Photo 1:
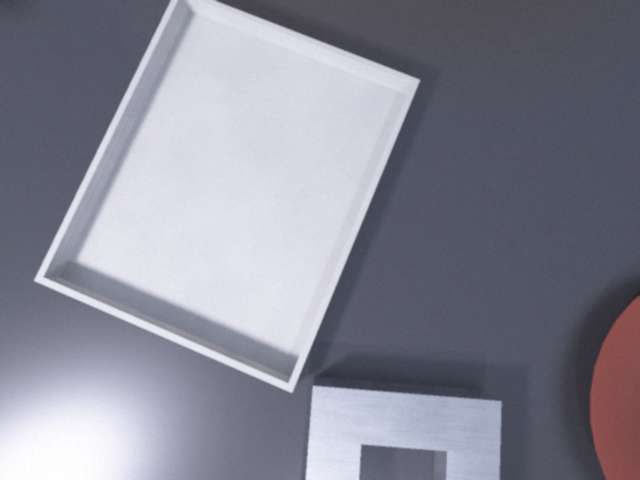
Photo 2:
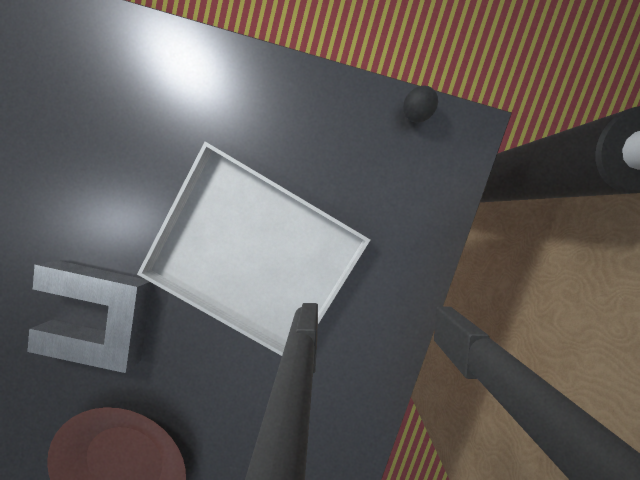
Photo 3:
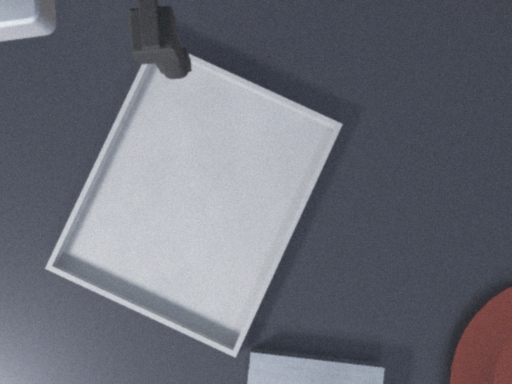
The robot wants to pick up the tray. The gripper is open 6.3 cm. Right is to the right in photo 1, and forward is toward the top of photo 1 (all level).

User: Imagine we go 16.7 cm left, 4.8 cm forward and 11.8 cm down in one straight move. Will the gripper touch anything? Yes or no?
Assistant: No
